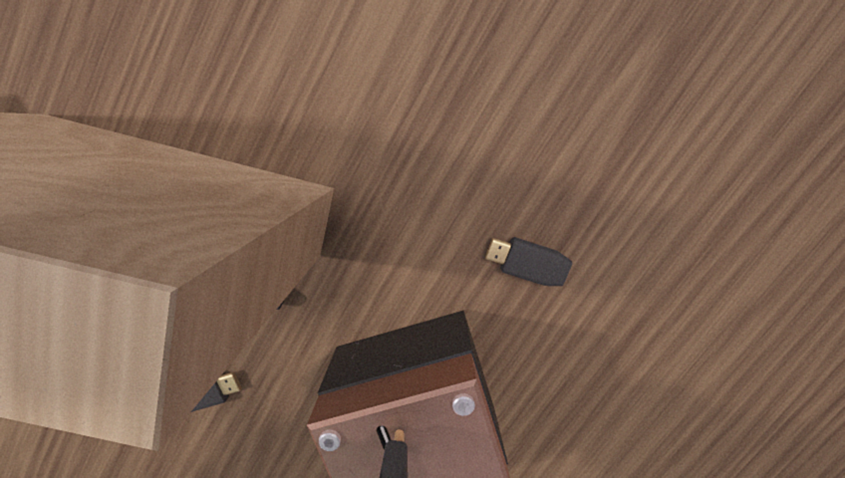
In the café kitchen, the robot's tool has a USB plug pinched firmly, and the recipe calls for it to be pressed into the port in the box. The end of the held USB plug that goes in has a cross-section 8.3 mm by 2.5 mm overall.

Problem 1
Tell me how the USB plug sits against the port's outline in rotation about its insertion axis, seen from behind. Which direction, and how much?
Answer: Clockwise, 18 degrees
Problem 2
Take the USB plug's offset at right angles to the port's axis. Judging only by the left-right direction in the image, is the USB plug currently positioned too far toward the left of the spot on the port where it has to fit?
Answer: No
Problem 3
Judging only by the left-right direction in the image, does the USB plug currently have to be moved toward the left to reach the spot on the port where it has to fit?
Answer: Yes
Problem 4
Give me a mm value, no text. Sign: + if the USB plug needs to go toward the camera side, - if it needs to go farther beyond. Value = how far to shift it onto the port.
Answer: -0.7
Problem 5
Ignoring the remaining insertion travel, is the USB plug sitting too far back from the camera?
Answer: No.
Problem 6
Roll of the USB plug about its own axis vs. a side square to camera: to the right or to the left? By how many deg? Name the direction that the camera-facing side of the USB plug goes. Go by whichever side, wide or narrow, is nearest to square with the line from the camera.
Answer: 8 degrees left
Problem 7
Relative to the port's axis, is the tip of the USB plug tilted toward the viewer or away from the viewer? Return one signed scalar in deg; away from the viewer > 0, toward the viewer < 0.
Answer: -1
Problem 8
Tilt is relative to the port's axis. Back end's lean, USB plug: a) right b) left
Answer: b
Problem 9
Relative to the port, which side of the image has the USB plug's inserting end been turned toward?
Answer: Right
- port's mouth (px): (385, 438)
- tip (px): (399, 441)
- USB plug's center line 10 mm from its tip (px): (395, 469)
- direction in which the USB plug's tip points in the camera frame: [0.06, -0.26, 0.97]
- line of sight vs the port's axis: 40 degrees
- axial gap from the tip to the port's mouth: 1.4 mm
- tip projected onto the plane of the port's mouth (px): (399, 438)
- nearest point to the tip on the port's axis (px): (384, 442)
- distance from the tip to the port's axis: 4.3 mm
